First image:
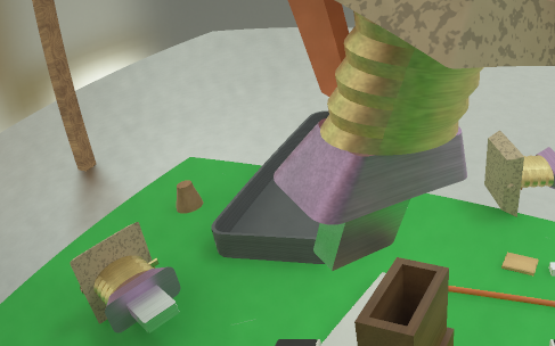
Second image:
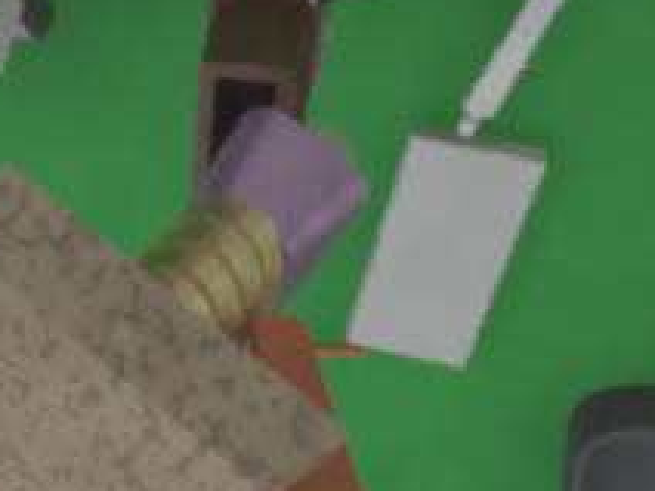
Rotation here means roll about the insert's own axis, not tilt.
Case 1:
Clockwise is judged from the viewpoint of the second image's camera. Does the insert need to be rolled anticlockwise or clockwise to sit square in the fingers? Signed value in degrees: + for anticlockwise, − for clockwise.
24

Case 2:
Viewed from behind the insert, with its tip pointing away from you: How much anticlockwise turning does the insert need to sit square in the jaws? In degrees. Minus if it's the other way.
24

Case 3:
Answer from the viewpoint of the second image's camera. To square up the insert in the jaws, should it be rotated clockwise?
No

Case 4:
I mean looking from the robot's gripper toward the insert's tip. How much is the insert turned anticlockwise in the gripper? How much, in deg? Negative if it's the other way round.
-24
